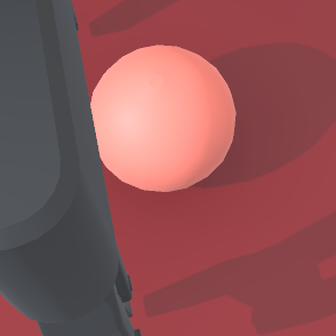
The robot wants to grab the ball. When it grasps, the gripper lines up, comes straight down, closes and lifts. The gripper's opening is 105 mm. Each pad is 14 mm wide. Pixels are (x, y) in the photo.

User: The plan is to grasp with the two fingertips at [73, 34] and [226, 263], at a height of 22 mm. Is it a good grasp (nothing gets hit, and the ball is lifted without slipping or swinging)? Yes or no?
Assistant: Yes
